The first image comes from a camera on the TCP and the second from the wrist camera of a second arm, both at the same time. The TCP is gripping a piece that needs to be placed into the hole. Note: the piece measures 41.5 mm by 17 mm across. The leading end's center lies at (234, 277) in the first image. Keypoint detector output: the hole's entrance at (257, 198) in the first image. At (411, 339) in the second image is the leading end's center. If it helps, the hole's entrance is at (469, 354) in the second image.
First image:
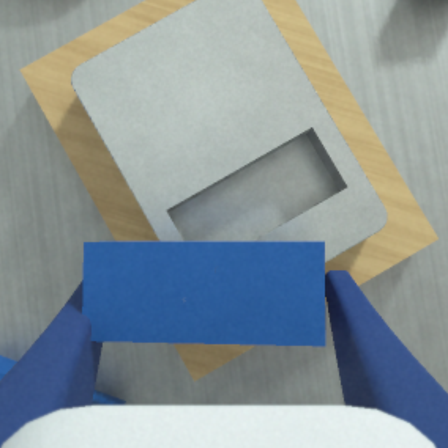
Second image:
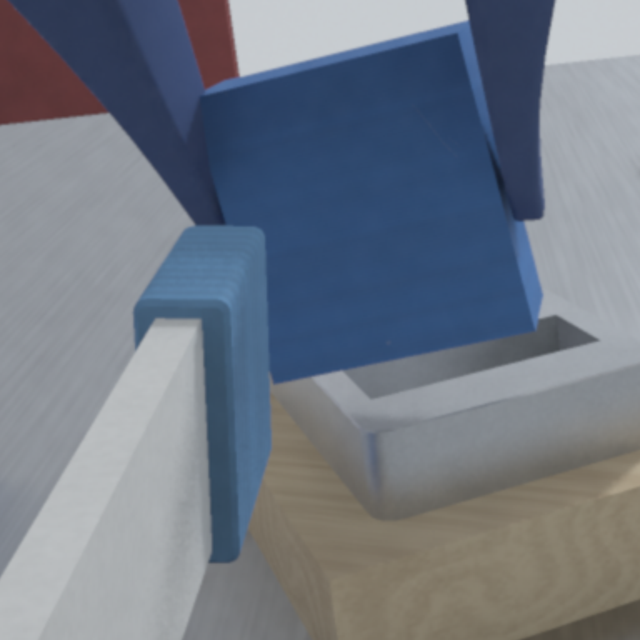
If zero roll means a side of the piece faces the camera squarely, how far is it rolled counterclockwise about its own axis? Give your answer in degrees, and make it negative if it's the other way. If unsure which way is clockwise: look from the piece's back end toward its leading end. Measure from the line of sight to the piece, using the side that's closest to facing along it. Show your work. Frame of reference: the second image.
Across its leading end, its midline runs from (287, 364) to (539, 312)
Square to the camera, that would run from (283, 375) to (537, 302)
So it's rolled about 14° clockwise
Answer: -14

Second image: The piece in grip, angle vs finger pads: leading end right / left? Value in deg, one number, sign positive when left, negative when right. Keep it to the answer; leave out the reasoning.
-8

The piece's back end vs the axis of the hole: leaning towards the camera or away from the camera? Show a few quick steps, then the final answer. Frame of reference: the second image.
If it were straight, the piece would be seen about 71° from end-on
It's seen about 73° from end-on
Its back end leans 73 - 71 = 2° away from the camera, so its leading end points towards the camera
Answer: Away

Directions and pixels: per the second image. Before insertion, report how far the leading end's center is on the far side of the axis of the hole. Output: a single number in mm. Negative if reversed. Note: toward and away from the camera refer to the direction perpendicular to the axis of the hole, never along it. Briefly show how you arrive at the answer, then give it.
Leading end at (411, 339), hole at (469, 354)
Gap along the axis ≈ 10.1 mm
Pushed straight in, it lands at (418, 399)
Its miss has a component of 38.5 px towards the camera
Scale that way ≈ 2.21 px/mm
Offset = 38.5 / 2.21 = 17.4 mm
Answer: -17.4

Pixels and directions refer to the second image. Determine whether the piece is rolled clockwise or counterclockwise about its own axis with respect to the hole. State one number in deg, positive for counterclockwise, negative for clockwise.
-30

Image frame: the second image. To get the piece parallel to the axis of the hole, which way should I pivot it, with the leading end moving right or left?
Left

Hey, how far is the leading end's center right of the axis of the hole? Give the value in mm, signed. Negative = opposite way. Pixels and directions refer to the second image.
-9.2

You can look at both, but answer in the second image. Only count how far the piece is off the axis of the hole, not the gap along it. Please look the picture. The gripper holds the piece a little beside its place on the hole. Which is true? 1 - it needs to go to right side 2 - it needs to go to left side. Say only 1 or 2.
1
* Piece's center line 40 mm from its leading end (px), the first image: (206, 290)
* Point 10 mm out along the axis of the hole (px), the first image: (259, 196)
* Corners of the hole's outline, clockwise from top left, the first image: (166, 210), (312, 126), (348, 187), (201, 271)
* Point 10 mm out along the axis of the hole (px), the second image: (463, 298)
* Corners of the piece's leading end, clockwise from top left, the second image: (300, 345), (543, 295), (535, 331), (273, 384)
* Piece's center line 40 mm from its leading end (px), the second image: (343, 94)
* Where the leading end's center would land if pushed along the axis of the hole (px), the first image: (233, 275)
